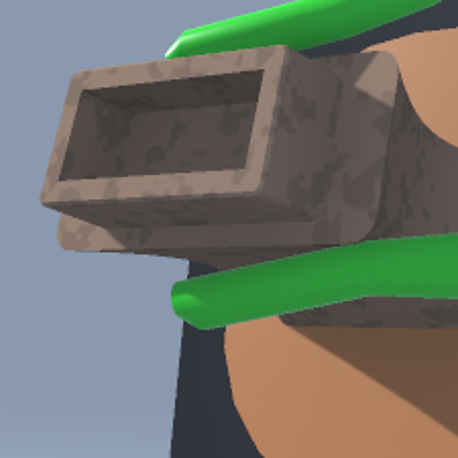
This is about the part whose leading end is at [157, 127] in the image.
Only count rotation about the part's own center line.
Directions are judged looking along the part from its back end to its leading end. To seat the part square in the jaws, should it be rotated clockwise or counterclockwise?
clockwise

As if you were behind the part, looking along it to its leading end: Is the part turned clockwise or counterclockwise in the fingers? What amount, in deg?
counterclockwise, 13 degrees
